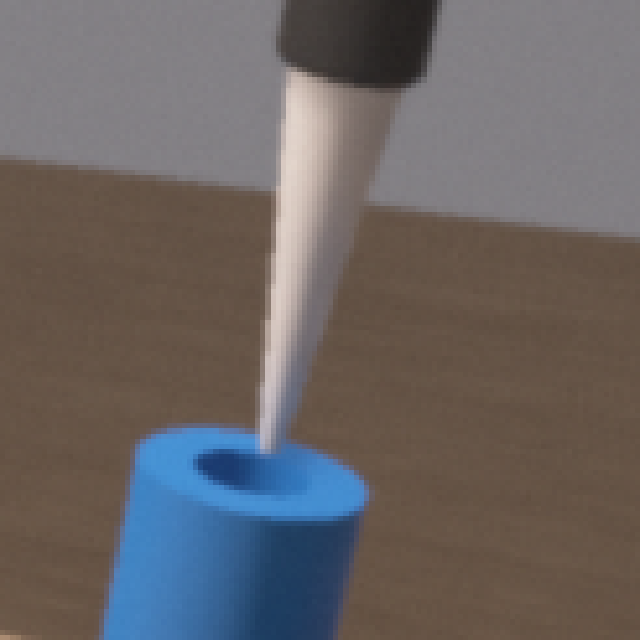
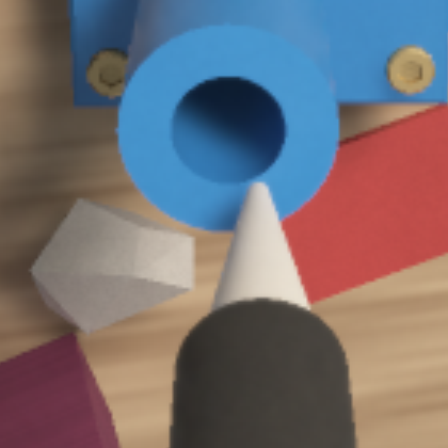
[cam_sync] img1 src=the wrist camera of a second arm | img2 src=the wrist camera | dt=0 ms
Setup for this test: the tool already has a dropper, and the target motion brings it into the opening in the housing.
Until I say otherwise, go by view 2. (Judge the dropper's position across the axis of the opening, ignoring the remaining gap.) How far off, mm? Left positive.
-3 mm
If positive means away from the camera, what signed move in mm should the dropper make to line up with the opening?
-7 mm
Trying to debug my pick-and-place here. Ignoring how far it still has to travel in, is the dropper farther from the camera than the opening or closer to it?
Farther
